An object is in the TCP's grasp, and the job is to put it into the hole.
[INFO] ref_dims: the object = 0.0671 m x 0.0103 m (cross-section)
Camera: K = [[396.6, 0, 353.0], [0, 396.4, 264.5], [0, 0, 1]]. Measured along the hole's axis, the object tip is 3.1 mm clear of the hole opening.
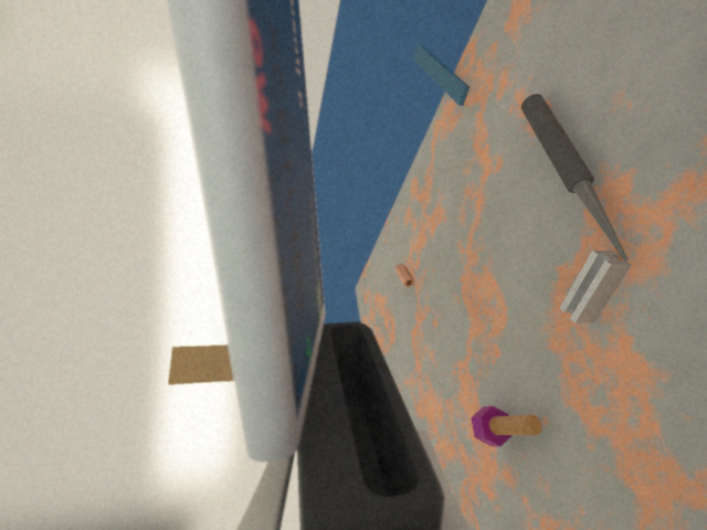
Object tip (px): [296, 363]
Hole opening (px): [362, 384]
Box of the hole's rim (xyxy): [330, 325, 415, 496]
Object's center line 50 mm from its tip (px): [274, 176]
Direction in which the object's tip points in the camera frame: [0.05, 0.94, 0.33]
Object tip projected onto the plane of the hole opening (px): [296, 373]
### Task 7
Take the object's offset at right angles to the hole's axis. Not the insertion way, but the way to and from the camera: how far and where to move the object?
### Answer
5.9 mm closer to the camera
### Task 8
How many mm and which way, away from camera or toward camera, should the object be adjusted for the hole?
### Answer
5.9 mm toward the camera.
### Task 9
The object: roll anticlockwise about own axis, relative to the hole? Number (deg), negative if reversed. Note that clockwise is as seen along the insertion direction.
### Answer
-10.8
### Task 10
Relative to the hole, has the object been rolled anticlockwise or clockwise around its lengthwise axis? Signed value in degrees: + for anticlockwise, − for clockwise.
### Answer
-10.8
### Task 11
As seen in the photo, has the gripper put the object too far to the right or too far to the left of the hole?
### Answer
It has put it too far to the left.
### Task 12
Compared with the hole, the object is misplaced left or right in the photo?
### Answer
Left
